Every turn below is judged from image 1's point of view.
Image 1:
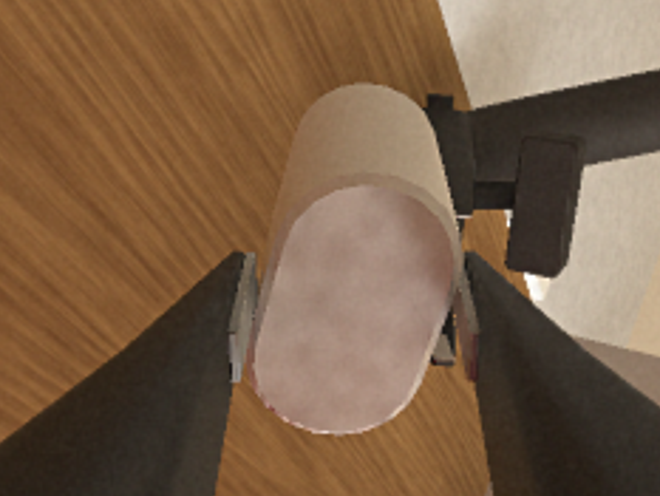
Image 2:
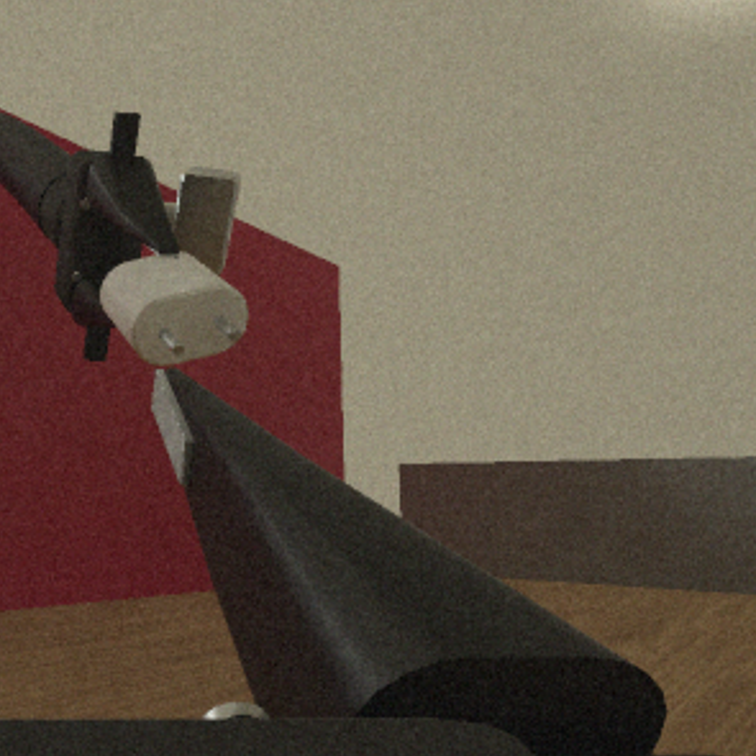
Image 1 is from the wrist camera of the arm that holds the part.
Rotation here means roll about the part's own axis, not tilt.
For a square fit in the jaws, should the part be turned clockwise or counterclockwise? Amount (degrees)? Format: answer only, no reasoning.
16° counterclockwise
